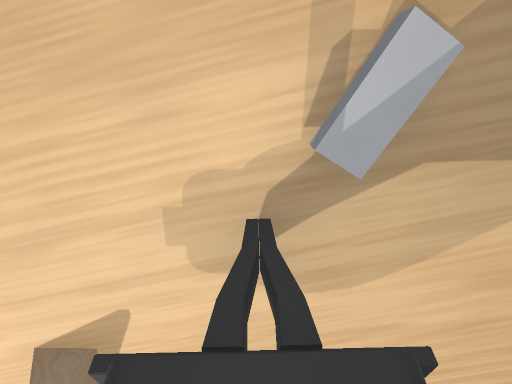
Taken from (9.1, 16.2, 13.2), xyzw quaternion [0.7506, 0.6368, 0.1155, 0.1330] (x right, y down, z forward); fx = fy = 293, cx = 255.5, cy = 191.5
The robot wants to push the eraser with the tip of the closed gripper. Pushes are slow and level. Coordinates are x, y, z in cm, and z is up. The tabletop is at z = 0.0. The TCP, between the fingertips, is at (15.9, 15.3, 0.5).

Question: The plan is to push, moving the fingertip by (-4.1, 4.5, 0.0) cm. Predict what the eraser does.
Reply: It slides along with almost no turn.

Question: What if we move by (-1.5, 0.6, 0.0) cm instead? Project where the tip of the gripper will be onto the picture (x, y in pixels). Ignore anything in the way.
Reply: (266, 202)

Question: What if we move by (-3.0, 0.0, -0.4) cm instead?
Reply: (248, 170)
